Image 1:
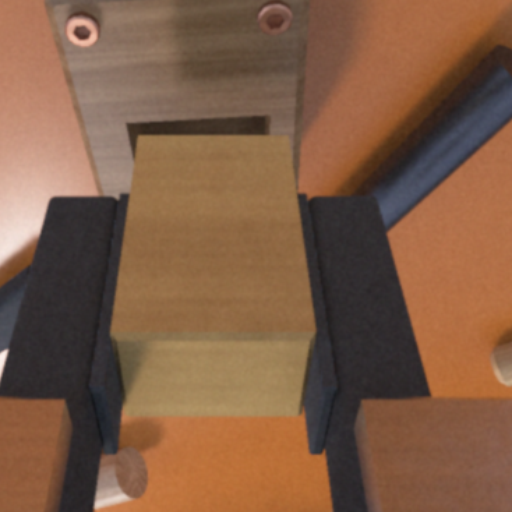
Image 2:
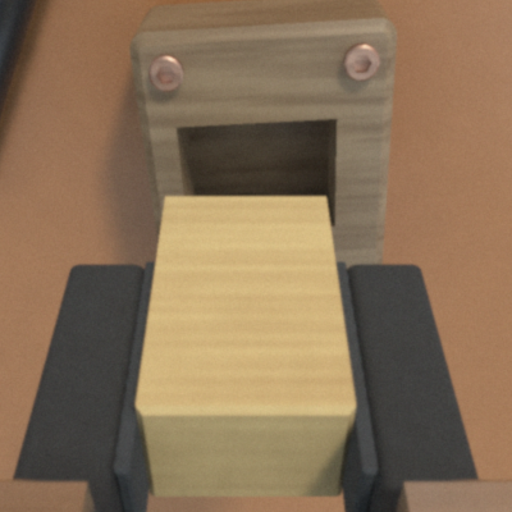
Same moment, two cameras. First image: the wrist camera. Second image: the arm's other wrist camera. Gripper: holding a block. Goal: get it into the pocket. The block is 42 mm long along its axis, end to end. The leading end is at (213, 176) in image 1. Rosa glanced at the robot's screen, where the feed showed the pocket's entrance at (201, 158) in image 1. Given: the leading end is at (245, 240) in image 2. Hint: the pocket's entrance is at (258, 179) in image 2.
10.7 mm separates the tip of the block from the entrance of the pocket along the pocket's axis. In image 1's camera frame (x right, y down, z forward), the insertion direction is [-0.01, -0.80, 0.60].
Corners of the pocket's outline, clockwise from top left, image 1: (125, 123), (270, 115), (269, 189), (141, 196)
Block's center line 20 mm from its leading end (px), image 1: (213, 257)
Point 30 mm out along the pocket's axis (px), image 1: (202, 288)
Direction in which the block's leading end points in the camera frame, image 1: [0.00, -0.71, 0.71]
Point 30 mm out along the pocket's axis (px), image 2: (259, 271)
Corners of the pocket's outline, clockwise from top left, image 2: (176, 127), (337, 118), (335, 226), (188, 233)
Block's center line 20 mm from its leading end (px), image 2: (245, 327)
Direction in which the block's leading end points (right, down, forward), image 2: [0.00, -0.71, 0.71]
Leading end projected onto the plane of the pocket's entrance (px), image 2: (246, 211)
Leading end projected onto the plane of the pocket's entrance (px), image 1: (212, 134)
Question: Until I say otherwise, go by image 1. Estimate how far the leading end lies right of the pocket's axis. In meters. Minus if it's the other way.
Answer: 0.0021
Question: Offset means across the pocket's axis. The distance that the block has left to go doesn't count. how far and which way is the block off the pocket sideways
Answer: 2.1 mm right
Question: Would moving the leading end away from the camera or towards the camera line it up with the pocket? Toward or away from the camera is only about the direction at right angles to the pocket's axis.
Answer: Away
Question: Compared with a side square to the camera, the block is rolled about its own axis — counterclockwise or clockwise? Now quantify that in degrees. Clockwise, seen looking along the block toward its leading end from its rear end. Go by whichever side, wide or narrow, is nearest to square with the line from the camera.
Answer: 0 degrees
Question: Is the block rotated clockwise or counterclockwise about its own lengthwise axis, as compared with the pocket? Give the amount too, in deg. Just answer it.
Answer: 3 degrees clockwise
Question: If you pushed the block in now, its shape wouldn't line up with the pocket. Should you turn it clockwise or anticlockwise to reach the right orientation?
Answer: Turn it anticlockwise.
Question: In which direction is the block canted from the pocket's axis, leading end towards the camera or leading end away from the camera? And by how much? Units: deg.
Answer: 8 degrees away
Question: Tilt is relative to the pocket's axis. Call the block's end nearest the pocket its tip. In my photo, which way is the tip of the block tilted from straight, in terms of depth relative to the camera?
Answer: Away from the camera
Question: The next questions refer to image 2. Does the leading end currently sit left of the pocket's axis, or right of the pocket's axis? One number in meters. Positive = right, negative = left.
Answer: -0.0020
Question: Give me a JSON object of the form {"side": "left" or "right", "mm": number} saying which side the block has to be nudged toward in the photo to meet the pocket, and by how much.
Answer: {"side": "right", "mm": 2.0}
